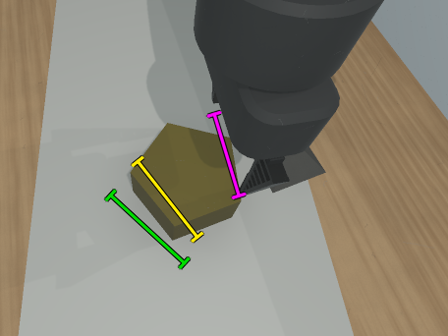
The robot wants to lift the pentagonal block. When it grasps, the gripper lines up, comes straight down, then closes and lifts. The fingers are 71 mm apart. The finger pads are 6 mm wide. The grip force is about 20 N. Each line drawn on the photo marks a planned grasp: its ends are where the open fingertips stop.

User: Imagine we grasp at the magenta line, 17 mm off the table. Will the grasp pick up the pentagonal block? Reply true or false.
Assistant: false
